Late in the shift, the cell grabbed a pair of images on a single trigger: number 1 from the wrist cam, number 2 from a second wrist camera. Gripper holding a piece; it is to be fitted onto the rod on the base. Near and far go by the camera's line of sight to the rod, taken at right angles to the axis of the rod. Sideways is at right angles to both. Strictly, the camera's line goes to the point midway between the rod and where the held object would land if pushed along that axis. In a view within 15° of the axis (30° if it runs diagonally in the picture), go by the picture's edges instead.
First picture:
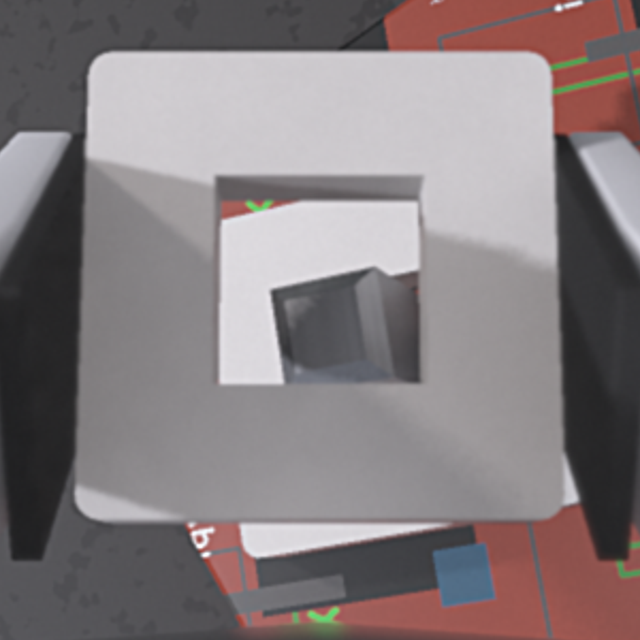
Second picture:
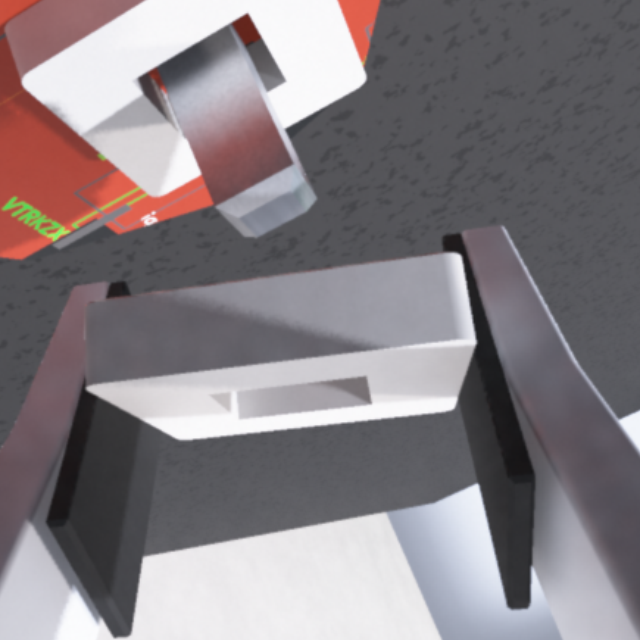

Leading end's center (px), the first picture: (319, 298)
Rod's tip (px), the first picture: (325, 329)
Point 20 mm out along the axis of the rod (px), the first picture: (261, 301)
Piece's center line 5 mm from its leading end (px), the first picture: (319, 287)
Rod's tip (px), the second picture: (273, 214)
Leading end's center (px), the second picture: (289, 328)
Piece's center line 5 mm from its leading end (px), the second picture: (292, 365)
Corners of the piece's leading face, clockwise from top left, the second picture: (78, 301), (462, 247), (443, 347), (177, 379)
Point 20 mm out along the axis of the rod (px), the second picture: (331, 345)
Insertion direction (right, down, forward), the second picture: [-0.35, -0.86, 0.37]
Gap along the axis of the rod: 15.4 mm
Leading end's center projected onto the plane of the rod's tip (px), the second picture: (246, 229)
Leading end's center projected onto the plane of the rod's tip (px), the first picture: (363, 320)
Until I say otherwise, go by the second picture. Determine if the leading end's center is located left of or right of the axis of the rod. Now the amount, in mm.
4.1 mm left
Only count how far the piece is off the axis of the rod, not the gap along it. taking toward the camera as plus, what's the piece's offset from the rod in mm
-0.7 mm
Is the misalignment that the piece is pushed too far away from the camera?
Yes
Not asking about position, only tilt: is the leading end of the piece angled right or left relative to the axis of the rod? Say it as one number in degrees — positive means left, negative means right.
-17
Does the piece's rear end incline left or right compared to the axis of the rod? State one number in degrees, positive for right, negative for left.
-17
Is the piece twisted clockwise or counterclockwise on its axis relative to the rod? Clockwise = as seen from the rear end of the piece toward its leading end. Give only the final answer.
Clockwise
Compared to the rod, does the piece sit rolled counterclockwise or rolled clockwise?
Clockwise
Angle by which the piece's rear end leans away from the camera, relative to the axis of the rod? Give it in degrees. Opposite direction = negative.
1
